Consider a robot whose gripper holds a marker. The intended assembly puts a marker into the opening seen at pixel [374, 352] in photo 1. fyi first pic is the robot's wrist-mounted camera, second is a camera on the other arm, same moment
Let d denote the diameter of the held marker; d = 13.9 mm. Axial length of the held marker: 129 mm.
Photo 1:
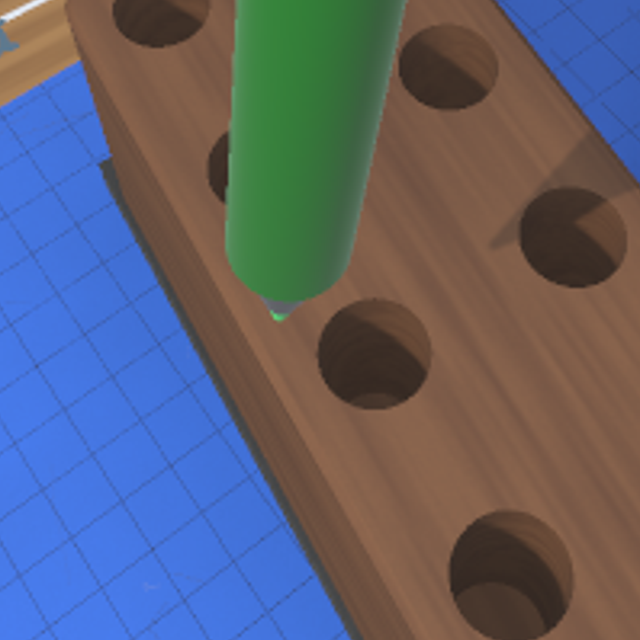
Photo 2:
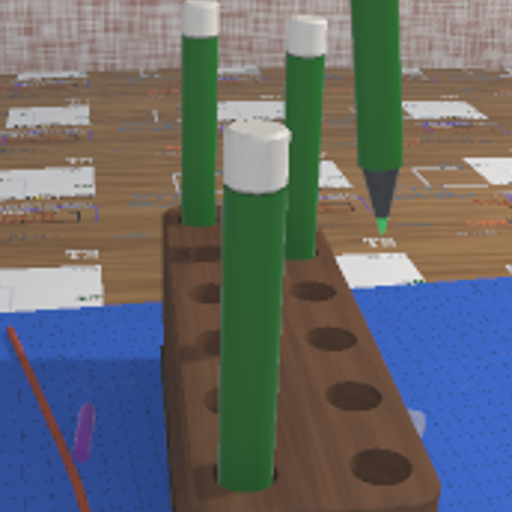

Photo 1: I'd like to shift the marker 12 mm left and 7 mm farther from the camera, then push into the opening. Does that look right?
Not yet. That move goes the wrong way. Swing the marker's top 6 deg left, pivoting on its leading end. Shift the marker 12 mm right and 7 mm farther from the camera. Then guide it straight in.

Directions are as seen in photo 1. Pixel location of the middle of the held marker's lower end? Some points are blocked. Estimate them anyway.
(279, 315)

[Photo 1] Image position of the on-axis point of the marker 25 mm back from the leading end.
(290, 227)

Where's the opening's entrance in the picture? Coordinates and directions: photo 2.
(330, 338)

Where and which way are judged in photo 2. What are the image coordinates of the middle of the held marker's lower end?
(382, 233)

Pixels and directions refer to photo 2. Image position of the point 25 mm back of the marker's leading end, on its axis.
(380, 153)

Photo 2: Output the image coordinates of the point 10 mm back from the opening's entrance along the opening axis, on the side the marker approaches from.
(333, 310)

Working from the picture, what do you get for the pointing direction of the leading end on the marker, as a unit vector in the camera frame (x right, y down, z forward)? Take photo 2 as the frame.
[0.08, 0.93, 0.37]

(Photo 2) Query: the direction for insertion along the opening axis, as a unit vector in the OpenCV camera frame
[-0.02, 0.91, 0.42]

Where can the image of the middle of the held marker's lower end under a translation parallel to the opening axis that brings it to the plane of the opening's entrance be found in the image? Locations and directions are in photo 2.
(372, 335)

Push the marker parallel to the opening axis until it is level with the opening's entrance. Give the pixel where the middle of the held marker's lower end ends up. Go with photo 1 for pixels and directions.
(293, 411)

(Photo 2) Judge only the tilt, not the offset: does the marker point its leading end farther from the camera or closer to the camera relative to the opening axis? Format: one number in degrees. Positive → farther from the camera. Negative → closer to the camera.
-2
